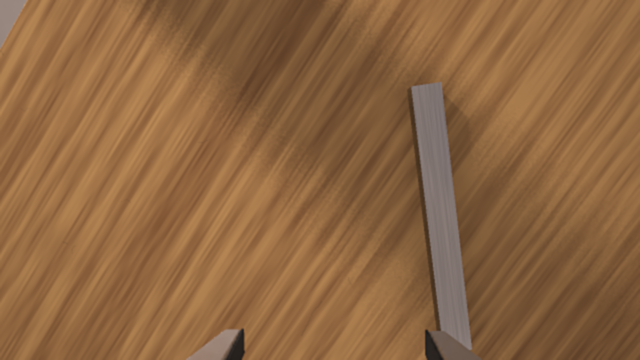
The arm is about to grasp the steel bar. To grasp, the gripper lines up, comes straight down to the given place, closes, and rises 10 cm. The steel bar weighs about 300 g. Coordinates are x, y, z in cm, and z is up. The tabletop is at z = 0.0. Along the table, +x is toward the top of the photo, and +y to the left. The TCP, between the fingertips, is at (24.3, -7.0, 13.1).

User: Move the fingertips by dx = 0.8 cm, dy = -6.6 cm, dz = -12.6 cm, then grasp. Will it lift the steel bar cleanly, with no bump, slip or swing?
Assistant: Yes

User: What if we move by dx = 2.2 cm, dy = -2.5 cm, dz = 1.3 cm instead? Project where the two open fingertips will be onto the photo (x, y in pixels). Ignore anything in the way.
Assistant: (324, 288) and (534, 289)

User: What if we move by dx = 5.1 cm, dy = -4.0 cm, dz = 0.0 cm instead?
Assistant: (377, 174) and (569, 173)
